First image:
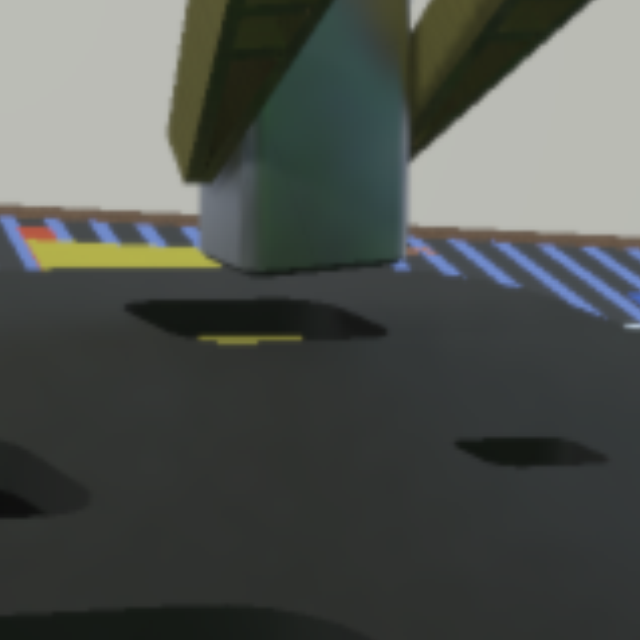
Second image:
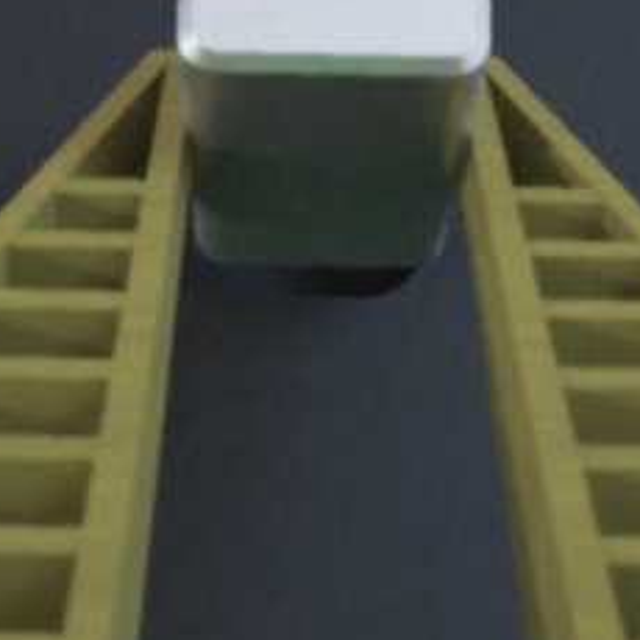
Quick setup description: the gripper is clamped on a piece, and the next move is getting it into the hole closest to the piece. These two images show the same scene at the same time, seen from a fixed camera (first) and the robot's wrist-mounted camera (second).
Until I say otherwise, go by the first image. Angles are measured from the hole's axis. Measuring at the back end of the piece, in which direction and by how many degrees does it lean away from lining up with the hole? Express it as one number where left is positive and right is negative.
+4°
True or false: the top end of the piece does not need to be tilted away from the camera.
False
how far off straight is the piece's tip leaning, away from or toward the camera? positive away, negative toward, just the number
+2°
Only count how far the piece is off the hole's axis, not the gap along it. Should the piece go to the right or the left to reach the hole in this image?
The left
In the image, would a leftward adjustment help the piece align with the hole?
Yes
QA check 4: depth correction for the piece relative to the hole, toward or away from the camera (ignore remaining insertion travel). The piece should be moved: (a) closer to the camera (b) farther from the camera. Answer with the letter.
b
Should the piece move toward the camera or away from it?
away
